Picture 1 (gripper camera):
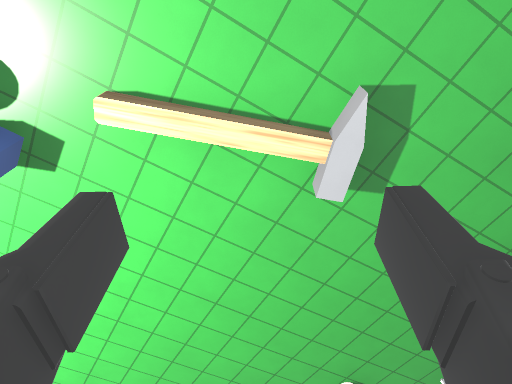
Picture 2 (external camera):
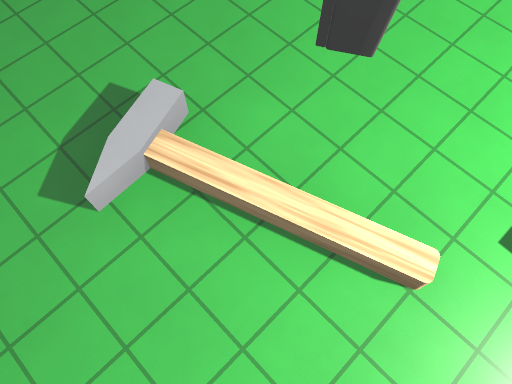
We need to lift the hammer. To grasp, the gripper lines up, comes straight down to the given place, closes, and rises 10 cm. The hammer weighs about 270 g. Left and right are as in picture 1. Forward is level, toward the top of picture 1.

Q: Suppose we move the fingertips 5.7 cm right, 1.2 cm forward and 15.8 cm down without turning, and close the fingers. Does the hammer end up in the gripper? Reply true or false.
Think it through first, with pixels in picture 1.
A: Open fingertips: (289, 67) and (394, 64)
Their height above the table: 0.8 cm
Way in: clear.
Between the pads: nothing. They close 0.5 cm to the side of it.
Answer: false

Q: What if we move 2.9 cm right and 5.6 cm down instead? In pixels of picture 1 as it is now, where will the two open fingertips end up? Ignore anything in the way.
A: (239, 142) and (407, 138)

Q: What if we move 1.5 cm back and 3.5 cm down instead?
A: (162, 198) and (343, 195)

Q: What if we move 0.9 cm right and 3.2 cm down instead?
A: (179, 168) and (377, 164)

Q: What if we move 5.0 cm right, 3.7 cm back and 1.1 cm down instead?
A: (293, 286) and (492, 284)

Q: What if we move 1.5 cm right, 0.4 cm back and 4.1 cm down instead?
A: (200, 167) and (382, 163)

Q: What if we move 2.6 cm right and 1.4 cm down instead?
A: (223, 195) and (452, 191)

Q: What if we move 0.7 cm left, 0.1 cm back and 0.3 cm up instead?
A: (93, 231) and (354, 226)
